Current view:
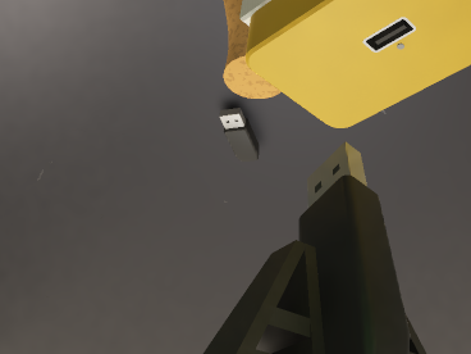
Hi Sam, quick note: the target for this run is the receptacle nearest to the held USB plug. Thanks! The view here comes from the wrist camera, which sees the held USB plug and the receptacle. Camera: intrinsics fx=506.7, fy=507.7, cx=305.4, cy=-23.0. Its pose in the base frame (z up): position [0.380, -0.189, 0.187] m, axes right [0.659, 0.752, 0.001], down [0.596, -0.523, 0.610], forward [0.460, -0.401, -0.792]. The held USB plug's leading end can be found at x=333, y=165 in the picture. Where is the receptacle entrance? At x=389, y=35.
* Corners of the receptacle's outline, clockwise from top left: x=364, y=41, x=403, y=18, x=414, y=29, x=375, y=51
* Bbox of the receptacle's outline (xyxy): [364, 18, 414, 51]
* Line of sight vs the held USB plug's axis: 37°
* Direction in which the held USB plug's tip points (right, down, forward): [-0.02, -0.29, 0.96]
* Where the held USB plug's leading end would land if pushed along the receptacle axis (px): x=327, y=35
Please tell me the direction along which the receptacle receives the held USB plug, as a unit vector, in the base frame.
[0.00, 0.00, -1.00]
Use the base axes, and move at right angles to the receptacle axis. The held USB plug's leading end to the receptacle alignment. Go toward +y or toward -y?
+y
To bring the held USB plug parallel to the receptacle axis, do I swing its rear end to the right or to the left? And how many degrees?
4° left
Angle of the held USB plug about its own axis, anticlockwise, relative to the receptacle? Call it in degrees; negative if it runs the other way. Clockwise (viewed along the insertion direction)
8
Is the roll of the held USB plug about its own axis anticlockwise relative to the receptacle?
Yes
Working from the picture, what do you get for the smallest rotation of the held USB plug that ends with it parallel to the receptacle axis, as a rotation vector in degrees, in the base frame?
[15, 15, 0]
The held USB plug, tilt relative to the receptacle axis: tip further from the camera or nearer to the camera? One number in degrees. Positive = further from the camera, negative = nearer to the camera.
21
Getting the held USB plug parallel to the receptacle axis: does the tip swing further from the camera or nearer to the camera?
Nearer
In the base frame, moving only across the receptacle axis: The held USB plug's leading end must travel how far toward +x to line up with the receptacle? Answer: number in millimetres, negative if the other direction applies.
10.8
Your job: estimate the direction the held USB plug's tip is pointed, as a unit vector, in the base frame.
[0.25, -0.25, -0.93]
